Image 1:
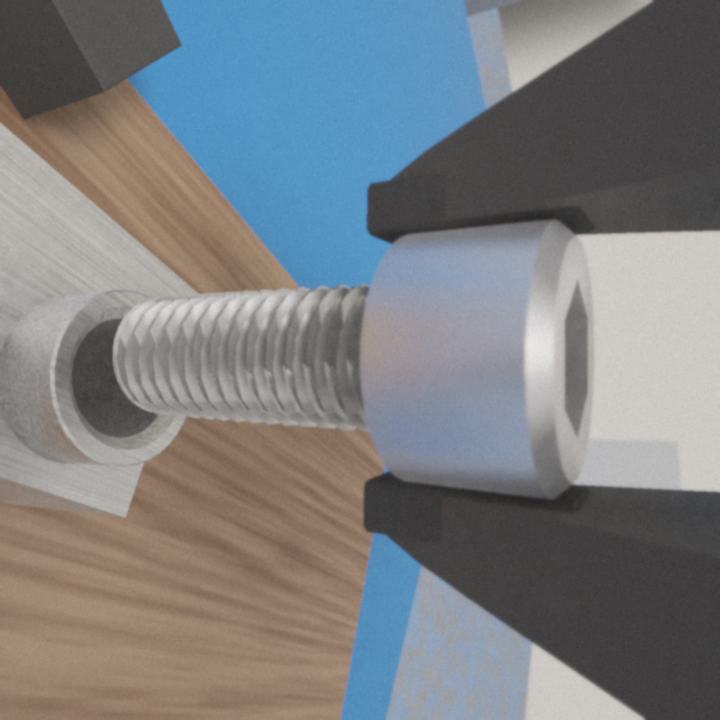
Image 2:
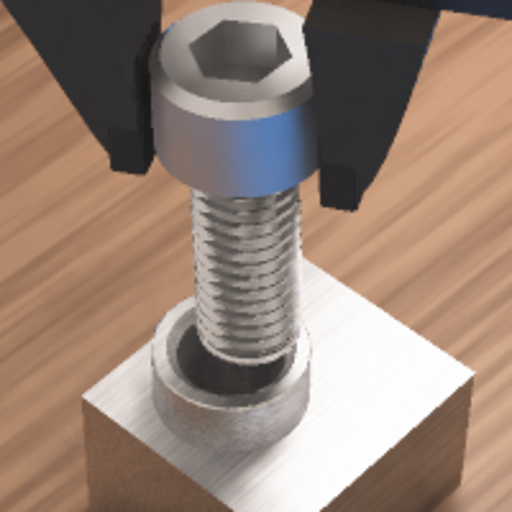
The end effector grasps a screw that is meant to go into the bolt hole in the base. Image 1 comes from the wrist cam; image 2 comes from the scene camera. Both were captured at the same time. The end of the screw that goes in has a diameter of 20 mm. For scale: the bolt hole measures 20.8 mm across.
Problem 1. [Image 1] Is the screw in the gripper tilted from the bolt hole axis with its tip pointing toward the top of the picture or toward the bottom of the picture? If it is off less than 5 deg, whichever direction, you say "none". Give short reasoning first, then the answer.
Tip at (160, 355)
50 mm back along its center line: (438, 358)
If it were straight, that would be at (445, 339)
The difference has a component of 18.5 px toward the bottom of the picture
At about 7.83 px/mm, that's 18.5 / 7.83 = 2.4 mm
Its rear end leans asin(2.4 / 50) = 3° that way, so its tip points toward the top of the picture
Answer: none

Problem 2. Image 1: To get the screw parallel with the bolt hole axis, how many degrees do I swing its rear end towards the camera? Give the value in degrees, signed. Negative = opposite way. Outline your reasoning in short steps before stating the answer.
If it were straight, the screw would be seen about 45° from end-on
It's seen about 41° from end-on
Its rear end leans 45 - 41 = 4° nearer to the camera, so its tip points further from the camera
Answer: -4

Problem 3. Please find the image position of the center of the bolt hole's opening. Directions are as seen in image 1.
(132, 377)

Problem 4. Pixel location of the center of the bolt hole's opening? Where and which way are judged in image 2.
(231, 346)

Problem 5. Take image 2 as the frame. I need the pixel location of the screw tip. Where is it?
(249, 329)

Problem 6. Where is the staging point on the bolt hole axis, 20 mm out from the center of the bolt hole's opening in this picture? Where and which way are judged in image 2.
(231, 276)

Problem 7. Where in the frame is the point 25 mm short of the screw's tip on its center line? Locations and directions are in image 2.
(246, 232)

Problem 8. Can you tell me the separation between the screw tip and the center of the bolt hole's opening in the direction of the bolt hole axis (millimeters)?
6.3 mm

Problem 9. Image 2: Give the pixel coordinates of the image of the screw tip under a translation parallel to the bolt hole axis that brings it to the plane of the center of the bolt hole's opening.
(249, 351)

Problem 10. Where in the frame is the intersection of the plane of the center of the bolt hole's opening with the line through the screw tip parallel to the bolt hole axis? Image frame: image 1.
(133, 356)
